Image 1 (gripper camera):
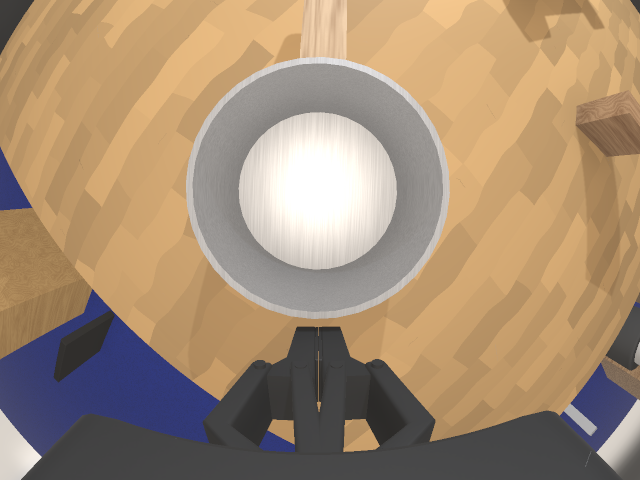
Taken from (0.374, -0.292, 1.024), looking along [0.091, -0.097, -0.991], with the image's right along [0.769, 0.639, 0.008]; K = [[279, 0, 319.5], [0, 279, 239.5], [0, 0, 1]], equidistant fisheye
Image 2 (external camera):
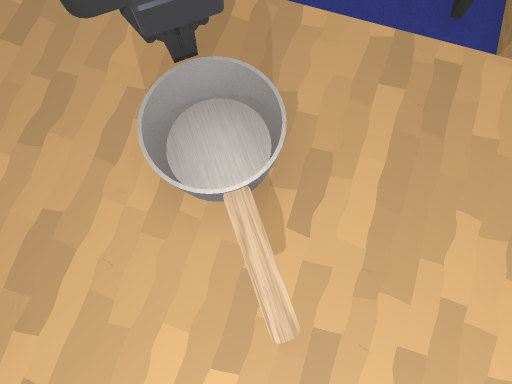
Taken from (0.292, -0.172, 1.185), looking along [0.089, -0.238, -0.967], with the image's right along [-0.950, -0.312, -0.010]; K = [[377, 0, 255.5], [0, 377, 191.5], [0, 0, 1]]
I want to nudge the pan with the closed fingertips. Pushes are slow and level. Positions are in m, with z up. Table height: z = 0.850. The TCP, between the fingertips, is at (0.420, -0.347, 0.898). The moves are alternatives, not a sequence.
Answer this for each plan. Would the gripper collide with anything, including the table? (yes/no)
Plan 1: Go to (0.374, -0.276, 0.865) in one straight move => yes
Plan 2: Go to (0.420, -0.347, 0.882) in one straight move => no
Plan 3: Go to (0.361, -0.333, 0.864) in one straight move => yes
